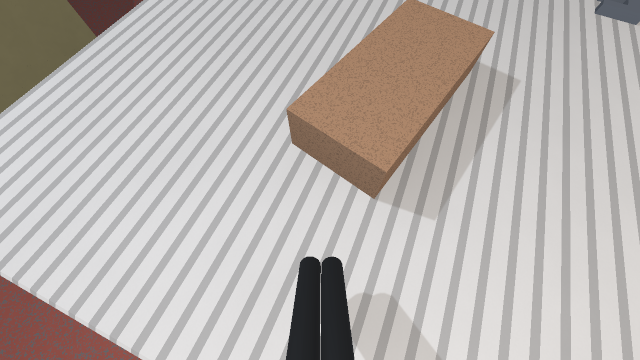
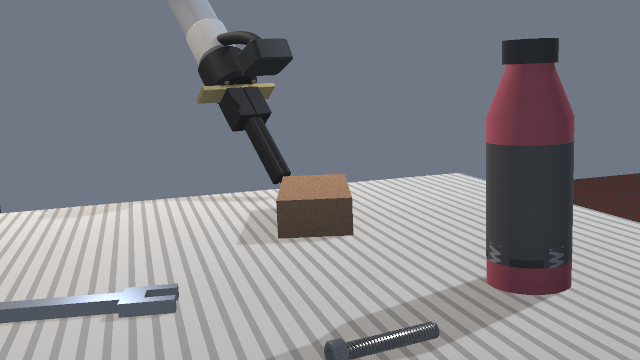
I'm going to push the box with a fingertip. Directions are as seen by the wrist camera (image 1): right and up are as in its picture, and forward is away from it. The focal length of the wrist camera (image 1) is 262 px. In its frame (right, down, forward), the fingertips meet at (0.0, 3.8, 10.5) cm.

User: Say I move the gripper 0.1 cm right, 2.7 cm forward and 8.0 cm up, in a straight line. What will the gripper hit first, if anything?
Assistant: The box

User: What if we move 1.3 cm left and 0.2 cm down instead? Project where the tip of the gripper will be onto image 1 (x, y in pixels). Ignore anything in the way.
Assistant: (289, 281)

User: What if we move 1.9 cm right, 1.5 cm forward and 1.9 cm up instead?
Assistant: (361, 223)
